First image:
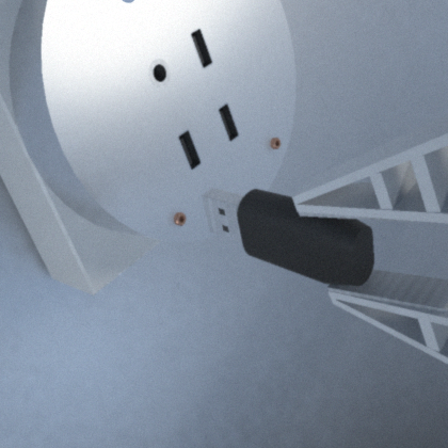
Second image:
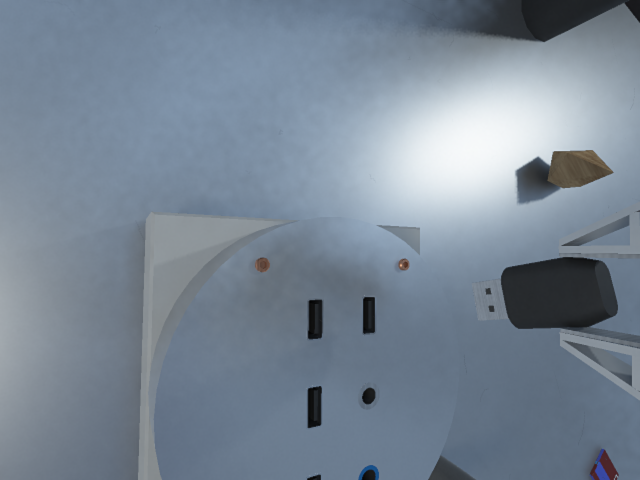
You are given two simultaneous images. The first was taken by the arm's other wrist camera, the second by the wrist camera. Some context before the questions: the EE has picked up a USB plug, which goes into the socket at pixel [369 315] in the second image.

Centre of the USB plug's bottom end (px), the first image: [210, 210]
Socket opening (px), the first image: [189, 150]
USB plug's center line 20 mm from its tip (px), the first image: [283, 232]
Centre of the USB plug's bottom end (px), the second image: [478, 301]
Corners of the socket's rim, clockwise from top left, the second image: [363, 297], [375, 296], [375, 332], [363, 333]
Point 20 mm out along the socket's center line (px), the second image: [407, 324]
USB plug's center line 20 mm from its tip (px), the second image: [540, 294]
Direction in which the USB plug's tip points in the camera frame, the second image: [-0.50, 0.22, 0.84]
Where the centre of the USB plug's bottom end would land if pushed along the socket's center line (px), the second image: [423, 294]
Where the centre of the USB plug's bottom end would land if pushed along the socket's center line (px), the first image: [145, 204]

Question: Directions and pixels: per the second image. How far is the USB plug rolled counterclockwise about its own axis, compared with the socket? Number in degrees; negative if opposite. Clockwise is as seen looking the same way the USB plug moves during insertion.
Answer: 1

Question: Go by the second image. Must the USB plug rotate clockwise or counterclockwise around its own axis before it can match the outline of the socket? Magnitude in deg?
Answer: Clockwise, 1°

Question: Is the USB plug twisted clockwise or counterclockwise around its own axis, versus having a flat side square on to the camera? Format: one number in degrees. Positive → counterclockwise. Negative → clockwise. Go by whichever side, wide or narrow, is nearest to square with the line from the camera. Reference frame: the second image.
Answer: 0

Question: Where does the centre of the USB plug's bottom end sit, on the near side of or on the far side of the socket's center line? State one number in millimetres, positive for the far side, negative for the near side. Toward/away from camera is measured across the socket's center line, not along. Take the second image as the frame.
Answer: 23

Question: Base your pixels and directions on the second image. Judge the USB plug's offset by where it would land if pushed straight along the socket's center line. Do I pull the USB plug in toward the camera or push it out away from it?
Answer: Pull it in toward the camera, 23 mm.

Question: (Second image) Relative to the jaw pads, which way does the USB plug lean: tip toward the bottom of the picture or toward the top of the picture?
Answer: Down

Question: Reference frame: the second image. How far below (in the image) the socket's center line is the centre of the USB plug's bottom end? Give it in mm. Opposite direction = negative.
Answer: -11

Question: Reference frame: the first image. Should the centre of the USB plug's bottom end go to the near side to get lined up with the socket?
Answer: No
